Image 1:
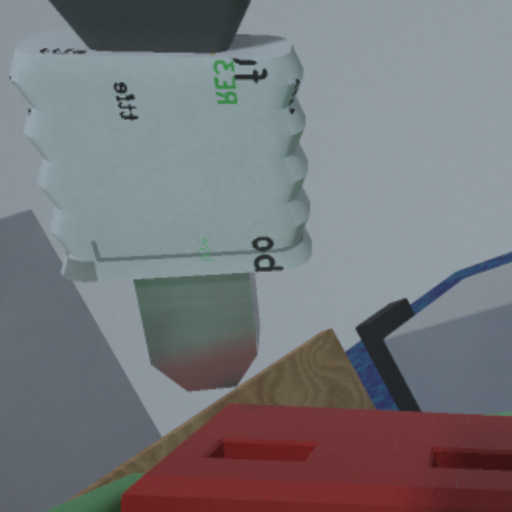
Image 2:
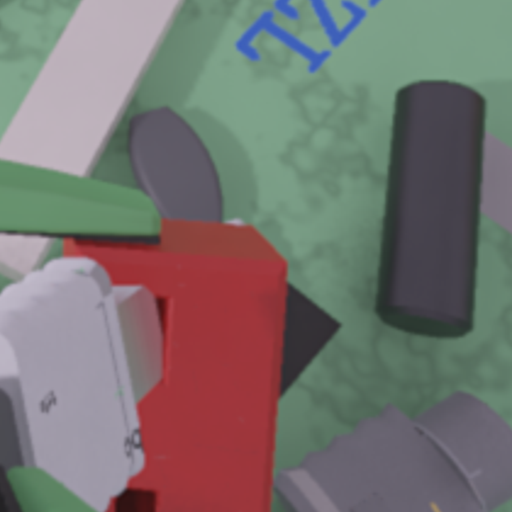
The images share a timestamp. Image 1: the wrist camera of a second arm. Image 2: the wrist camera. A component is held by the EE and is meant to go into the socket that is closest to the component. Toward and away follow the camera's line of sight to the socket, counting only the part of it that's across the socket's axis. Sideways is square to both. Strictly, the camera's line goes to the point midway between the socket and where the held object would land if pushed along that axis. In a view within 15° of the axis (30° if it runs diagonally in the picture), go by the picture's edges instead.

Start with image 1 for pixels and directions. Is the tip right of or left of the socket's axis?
Left

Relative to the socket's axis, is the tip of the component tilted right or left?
Right

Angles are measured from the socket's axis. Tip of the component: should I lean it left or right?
Left.

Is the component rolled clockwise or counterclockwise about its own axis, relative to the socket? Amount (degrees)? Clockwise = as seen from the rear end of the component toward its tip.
Counterclockwise, 15°

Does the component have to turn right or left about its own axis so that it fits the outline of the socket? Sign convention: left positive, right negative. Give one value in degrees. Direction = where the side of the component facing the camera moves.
15

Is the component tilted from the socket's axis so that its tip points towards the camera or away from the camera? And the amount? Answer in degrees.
Away, 27°

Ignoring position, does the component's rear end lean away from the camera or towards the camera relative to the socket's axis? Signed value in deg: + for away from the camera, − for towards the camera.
-27
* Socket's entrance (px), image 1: (261, 449)
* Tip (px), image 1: (213, 382)
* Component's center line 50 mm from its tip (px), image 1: (163, 49)
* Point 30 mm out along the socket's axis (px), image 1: (271, 251)
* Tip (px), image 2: (148, 317)
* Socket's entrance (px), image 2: (146, 339)
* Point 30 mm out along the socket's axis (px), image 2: (177, 418)
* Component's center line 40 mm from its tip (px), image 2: (35, 413)
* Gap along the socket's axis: 10.3 mm
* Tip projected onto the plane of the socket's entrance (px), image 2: (139, 296)
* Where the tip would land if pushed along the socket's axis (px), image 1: (210, 451)
